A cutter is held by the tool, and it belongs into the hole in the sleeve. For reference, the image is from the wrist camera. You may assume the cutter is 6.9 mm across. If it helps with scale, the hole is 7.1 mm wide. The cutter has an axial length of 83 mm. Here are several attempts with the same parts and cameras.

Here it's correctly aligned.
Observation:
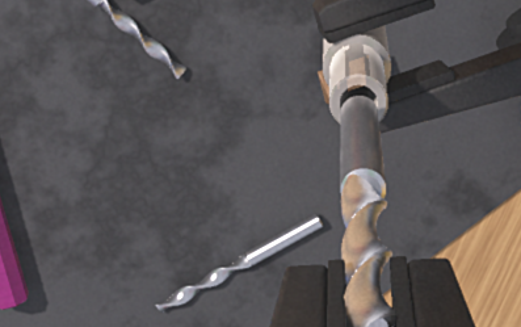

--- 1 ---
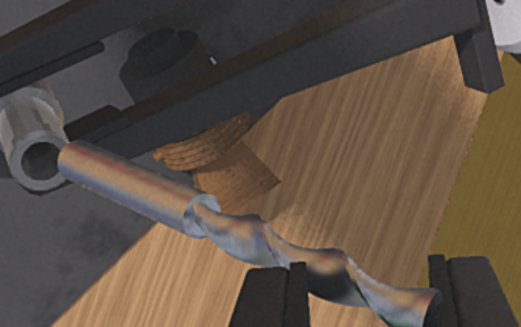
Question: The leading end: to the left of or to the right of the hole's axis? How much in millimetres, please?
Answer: Right, 4.9 mm
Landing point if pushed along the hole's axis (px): (68, 147)
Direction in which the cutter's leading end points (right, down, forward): [-0.68, -0.16, 0.72]

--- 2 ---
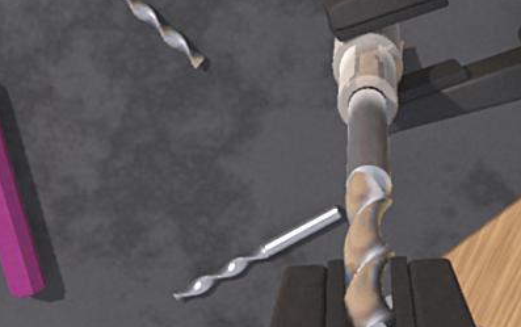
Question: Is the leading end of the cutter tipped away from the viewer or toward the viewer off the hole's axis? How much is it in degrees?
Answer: 0°
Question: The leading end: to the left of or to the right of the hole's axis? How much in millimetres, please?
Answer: 0.0 mm
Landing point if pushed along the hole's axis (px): (367, 104)
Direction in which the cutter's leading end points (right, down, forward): [0.01, -0.29, 0.96]

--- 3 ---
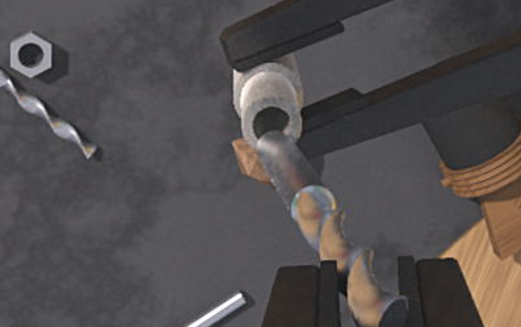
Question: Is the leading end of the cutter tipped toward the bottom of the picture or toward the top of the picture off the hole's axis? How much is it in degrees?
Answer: Down, 1°
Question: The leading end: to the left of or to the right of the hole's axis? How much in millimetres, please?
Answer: Right, 0.4 mm
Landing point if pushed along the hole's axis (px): (274, 147)
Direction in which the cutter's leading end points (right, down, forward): [-0.22, -0.17, 0.96]

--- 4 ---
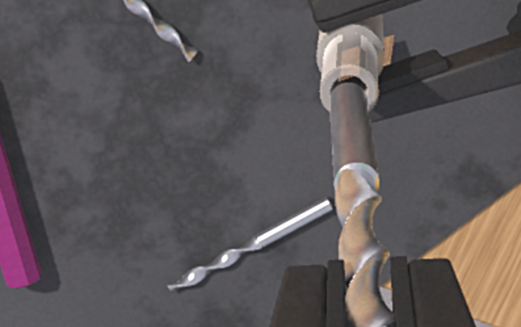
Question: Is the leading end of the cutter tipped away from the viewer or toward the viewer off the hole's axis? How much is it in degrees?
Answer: Toward, 1°
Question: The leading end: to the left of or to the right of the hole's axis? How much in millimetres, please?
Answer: Left, 0.1 mm
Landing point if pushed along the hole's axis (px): (348, 86)
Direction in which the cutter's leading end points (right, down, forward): [-0.04, -0.31, 0.95]

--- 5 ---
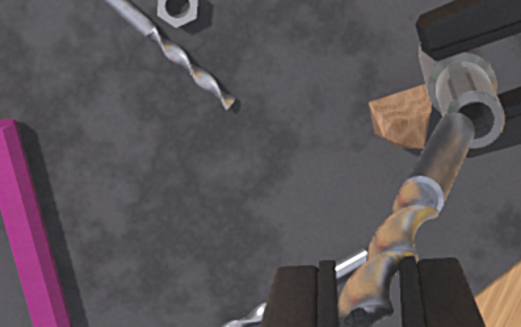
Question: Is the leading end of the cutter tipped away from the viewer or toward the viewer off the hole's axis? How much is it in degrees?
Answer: Away, 5°
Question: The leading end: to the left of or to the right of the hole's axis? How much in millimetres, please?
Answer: Left, 3.8 mm
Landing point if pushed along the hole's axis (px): (455, 127)
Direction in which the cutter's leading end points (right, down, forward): [0.22, -0.22, 0.95]

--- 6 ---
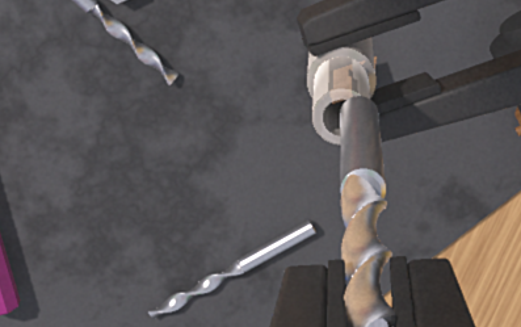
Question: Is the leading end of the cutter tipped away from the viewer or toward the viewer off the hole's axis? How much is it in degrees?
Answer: 0°
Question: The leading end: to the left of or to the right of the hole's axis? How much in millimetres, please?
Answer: Right, 3.2 mm
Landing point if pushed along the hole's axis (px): (358, 108)
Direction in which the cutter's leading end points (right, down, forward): [-0.01, -0.27, 0.96]

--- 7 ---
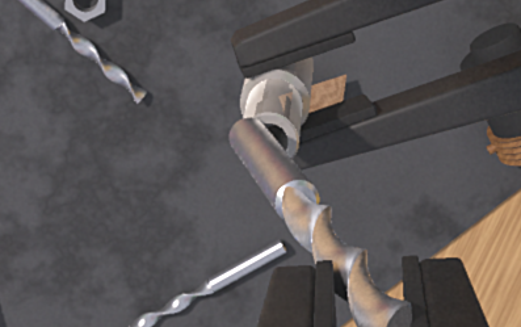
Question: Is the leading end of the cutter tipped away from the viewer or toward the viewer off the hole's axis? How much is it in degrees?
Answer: Away, 6°
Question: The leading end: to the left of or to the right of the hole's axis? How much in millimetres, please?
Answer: Left, 4.0 mm
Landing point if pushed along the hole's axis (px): (247, 133)
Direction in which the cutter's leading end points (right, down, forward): [-0.29, -0.21, 0.93]
